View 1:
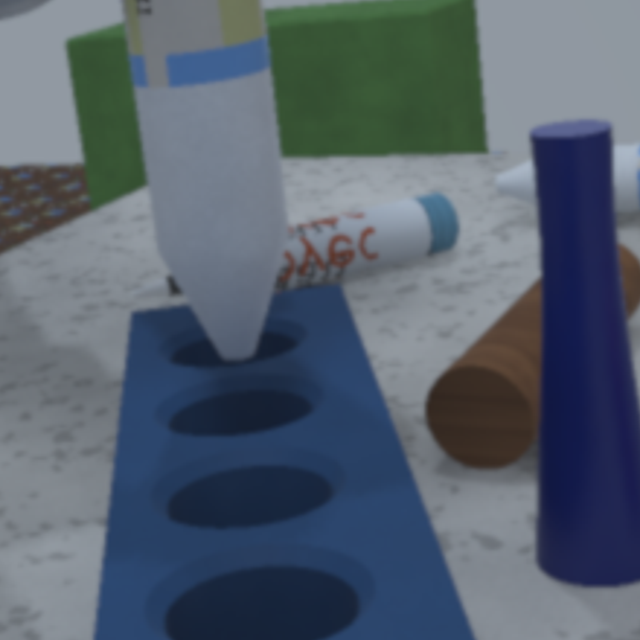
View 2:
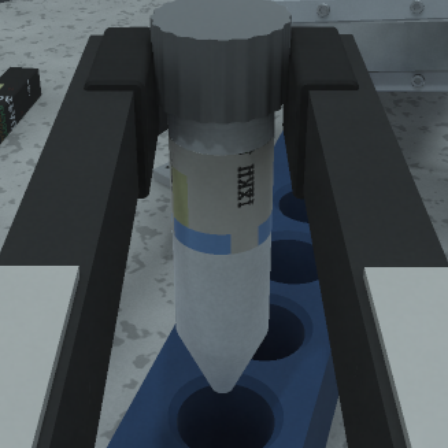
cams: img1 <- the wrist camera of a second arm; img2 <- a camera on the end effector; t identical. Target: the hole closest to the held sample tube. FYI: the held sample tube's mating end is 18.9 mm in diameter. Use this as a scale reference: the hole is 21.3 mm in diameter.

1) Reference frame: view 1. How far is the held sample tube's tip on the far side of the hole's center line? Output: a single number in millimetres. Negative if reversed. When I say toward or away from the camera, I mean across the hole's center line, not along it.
-0.4
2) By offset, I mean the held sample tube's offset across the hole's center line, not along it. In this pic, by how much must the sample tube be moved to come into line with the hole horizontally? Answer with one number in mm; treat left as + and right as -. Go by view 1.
+0.8 mm
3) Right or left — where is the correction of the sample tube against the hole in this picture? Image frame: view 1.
Left
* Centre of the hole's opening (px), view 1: (238, 403)
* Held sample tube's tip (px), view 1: (238, 354)
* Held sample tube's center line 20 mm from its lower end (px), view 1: (220, 220)
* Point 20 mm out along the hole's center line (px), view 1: (221, 273)
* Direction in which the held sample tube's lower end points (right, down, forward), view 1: [0.14, 0.95, 0.27]
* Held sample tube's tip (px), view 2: (222, 385)
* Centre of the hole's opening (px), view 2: (225, 413)
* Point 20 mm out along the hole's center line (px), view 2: (225, 342)
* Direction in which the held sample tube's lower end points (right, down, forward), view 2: [0.01, 0.89, 0.45]
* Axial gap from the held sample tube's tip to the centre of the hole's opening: 7.7 mm
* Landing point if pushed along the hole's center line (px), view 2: (222, 411)
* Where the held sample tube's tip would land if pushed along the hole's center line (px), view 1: (244, 404)
